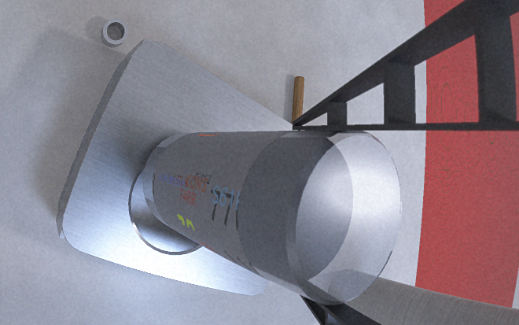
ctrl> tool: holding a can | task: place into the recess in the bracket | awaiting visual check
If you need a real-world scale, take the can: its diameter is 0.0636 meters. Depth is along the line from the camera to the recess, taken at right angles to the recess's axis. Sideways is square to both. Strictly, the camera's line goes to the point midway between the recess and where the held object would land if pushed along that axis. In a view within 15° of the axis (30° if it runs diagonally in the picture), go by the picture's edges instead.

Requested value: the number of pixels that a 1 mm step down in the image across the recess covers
1.5
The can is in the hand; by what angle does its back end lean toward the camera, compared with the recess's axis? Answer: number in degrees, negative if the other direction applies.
-1
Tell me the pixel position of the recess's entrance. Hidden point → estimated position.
(179, 203)
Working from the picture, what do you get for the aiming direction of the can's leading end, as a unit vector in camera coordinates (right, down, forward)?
[-0.70, 0.01, 0.72]
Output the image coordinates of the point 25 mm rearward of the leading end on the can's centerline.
(204, 185)
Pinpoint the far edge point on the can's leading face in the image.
(223, 193)
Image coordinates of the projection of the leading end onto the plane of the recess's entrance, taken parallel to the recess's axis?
(184, 180)
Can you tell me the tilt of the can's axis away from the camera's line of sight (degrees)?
25°
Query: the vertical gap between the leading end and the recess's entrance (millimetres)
5 mm
